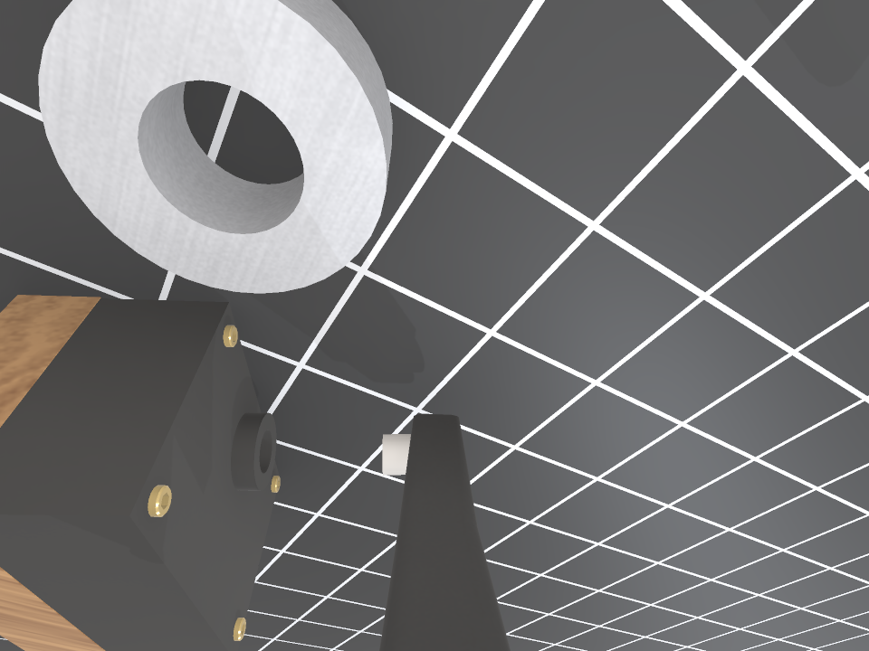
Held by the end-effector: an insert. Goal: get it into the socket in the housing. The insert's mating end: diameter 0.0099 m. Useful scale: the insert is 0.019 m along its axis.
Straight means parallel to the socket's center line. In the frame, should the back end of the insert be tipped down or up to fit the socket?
down
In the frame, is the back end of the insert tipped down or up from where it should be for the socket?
up
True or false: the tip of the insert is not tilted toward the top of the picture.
True
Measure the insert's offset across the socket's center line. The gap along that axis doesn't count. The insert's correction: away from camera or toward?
Away from the camera.
